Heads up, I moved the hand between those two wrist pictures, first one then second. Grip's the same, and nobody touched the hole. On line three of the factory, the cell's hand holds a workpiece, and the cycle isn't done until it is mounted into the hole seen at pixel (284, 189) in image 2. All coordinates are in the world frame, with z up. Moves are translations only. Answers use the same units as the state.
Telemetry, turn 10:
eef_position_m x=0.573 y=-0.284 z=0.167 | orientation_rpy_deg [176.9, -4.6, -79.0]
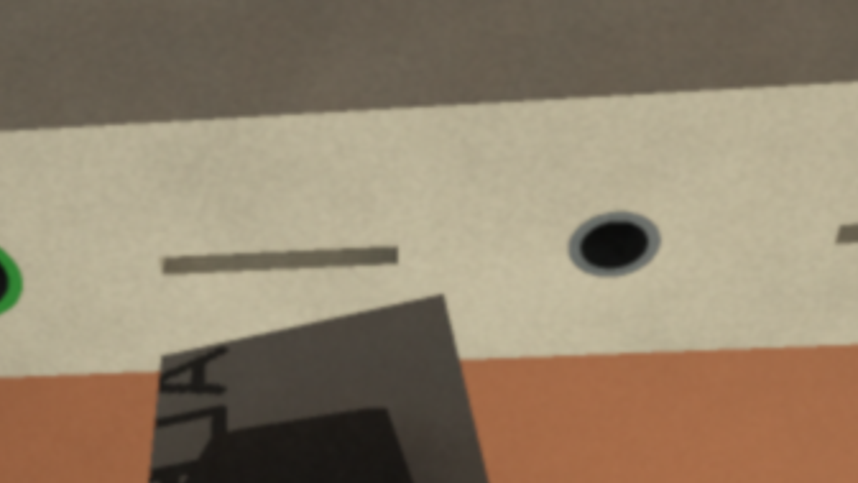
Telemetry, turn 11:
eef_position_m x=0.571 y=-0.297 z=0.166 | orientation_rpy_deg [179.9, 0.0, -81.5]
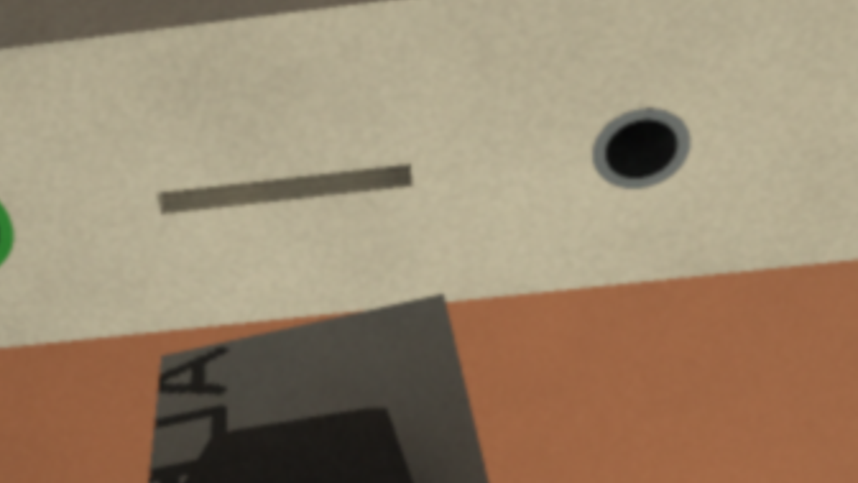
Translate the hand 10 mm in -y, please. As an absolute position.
x=0.571 y=-0.307 z=0.166
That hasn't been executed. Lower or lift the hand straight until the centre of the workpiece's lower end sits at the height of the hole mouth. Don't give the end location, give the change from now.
x=0.000 y=0.000 z=-0.021
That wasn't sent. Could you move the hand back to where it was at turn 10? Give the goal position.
x=0.573 y=-0.284 z=0.167
